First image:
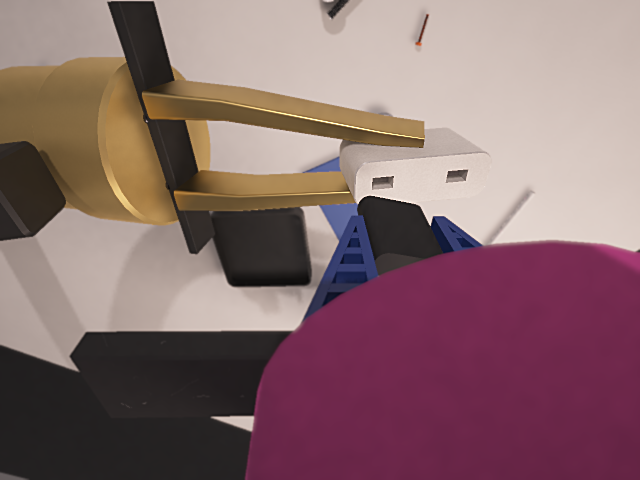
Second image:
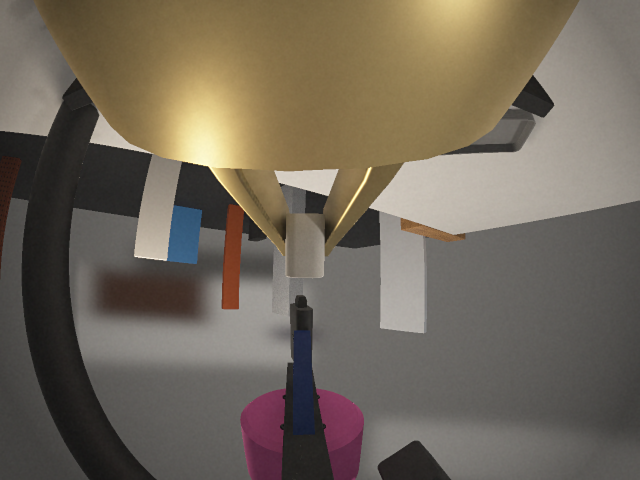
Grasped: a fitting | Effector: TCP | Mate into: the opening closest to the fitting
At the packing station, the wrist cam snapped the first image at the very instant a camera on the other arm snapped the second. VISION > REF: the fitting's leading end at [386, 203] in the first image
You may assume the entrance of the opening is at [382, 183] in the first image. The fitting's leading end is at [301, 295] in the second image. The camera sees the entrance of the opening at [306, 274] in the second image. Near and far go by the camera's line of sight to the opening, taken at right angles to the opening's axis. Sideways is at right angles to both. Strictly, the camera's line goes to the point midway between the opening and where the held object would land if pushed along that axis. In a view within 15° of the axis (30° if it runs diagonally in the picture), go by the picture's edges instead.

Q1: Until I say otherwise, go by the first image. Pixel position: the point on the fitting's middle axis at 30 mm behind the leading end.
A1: [405, 254]
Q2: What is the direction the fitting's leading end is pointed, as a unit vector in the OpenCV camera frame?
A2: [-0.02, -0.58, 0.81]
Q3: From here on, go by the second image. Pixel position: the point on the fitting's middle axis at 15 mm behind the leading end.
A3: [300, 323]
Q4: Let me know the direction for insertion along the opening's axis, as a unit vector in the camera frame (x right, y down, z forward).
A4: [0.02, -1.00, -0.01]
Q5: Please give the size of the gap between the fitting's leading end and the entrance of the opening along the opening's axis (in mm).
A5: 11 mm
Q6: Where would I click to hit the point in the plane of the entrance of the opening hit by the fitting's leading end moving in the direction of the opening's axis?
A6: [301, 275]
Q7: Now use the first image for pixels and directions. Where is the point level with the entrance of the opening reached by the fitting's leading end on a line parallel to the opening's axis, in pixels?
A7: [378, 189]
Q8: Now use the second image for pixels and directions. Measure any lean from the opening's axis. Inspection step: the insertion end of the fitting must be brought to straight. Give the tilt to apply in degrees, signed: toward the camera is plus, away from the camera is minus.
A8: 6.6°
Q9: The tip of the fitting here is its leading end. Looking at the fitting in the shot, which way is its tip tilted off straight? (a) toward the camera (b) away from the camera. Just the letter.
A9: b
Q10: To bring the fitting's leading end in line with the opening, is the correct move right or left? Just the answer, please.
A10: Right
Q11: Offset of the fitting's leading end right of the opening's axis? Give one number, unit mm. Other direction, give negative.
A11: -3
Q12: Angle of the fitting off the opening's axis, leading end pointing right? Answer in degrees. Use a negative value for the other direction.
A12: 0.3
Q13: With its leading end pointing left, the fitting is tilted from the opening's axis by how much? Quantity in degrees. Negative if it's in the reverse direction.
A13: -0.3
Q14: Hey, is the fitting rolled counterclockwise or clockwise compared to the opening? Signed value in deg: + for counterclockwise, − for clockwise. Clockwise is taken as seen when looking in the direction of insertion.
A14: -14.4
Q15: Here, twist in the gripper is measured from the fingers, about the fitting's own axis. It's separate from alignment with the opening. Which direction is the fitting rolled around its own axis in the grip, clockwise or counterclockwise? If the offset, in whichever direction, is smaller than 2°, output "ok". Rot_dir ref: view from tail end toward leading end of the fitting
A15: Clockwise
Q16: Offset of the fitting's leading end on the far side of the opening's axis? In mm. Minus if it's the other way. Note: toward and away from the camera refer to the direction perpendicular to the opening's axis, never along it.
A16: -2
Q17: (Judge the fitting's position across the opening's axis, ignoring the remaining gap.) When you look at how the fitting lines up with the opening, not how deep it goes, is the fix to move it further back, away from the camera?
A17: Yes
